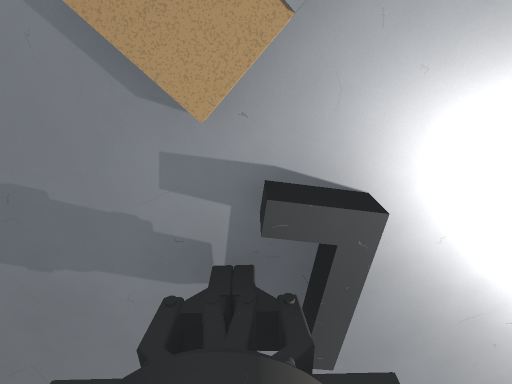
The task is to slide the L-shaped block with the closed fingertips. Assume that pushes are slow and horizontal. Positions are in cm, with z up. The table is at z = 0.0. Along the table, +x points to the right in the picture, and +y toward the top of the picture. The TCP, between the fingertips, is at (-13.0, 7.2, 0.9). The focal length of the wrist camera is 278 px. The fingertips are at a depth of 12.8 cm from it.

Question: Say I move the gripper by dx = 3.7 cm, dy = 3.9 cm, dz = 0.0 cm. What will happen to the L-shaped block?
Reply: It slides, and turns clockwise by about 25° (seen from above).
